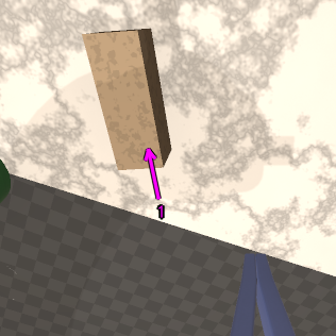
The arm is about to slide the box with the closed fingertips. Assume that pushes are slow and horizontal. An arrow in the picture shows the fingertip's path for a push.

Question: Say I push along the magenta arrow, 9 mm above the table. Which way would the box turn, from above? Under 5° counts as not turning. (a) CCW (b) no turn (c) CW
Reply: b
